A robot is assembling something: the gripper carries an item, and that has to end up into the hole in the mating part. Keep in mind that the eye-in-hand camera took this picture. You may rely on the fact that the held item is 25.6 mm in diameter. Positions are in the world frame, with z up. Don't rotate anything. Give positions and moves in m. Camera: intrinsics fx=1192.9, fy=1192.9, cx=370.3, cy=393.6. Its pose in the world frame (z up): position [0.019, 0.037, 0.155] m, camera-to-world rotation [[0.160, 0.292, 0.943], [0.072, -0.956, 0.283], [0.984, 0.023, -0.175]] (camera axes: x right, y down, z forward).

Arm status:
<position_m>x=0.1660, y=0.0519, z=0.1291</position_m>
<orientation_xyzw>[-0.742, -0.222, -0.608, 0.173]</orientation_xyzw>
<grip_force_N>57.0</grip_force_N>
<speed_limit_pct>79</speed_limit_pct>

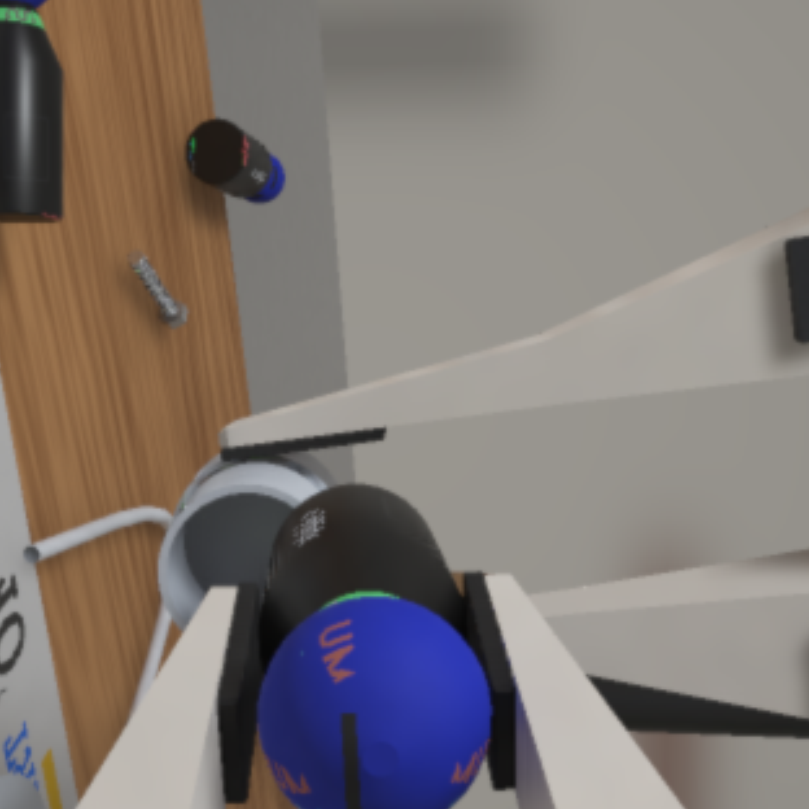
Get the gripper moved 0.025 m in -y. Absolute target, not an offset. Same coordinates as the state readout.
x=0.1660, y=0.0269, z=0.1291
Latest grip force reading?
57.0 N
